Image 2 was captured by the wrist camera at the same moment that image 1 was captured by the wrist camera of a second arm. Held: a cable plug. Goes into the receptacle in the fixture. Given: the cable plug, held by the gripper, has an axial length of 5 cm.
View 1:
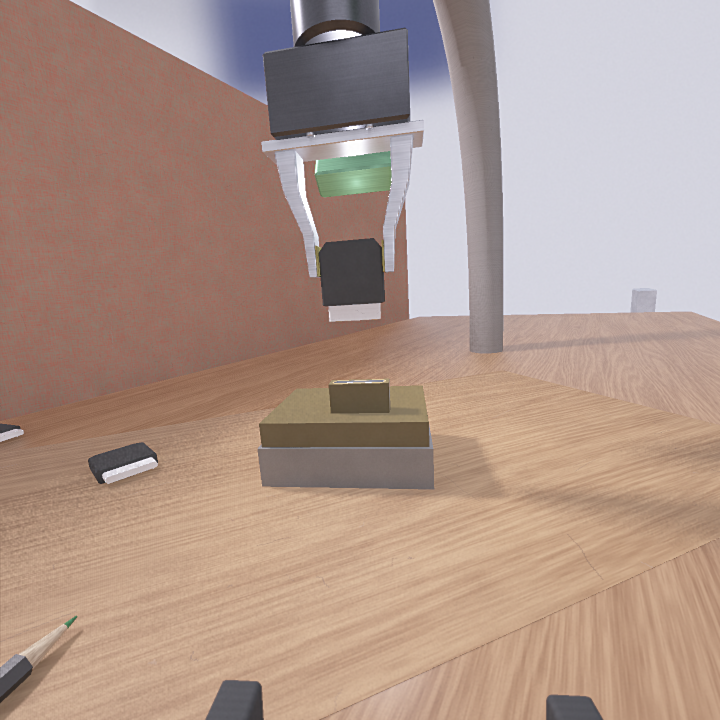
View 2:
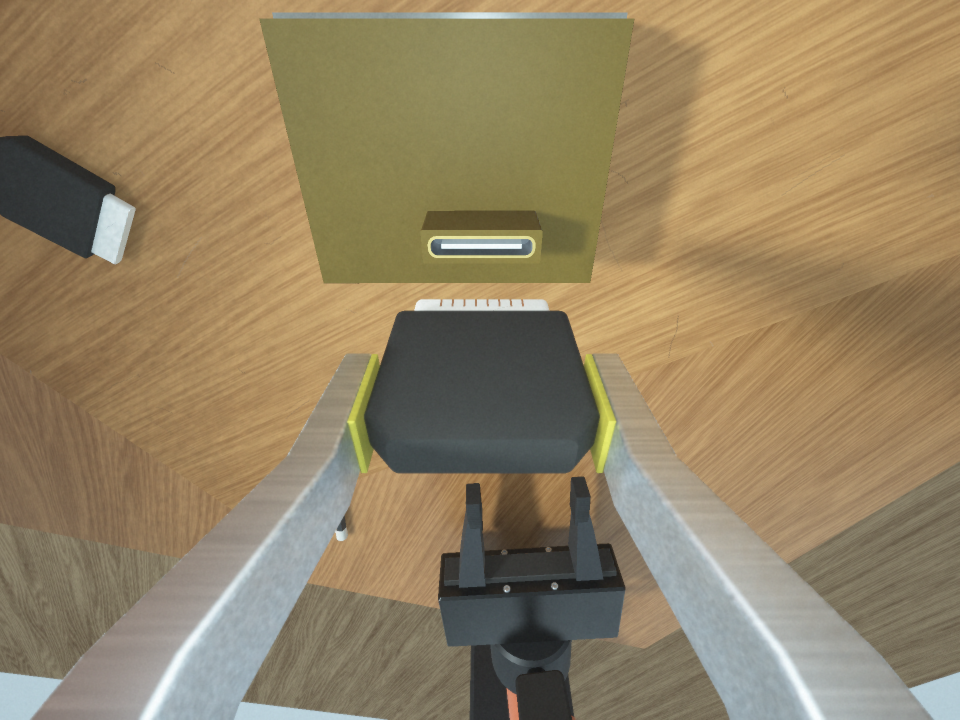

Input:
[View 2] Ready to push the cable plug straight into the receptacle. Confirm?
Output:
Yes. It's lined up and straight, so push it straight in.
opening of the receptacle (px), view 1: (359, 381)
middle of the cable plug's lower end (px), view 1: (355, 320)
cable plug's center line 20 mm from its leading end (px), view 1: (353, 289)
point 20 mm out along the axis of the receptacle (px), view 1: (357, 352)
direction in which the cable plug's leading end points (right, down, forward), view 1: [0.07, 0.98, 0.20]
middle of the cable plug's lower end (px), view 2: (481, 308)
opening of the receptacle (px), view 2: (481, 247)
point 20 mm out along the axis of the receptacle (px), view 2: (481, 272)
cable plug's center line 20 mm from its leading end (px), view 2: (481, 352)
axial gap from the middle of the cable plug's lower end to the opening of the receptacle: 41.6 mm
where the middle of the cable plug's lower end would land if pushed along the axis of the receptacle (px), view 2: (481, 247)
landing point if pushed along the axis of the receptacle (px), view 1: (359, 381)
